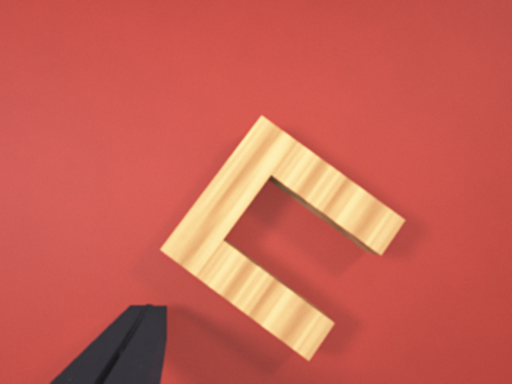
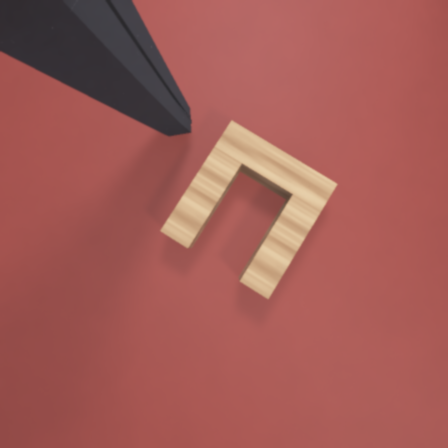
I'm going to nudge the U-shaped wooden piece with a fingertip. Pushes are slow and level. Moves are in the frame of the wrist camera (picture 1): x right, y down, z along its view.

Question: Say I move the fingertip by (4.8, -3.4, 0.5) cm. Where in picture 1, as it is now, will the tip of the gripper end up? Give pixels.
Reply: (250, 247)

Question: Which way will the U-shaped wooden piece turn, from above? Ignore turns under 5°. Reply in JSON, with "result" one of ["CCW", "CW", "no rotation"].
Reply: {"result": "no rotation"}

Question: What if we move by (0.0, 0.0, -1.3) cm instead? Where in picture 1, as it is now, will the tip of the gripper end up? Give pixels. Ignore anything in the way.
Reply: (141, 330)

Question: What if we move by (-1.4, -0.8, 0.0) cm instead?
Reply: (120, 303)
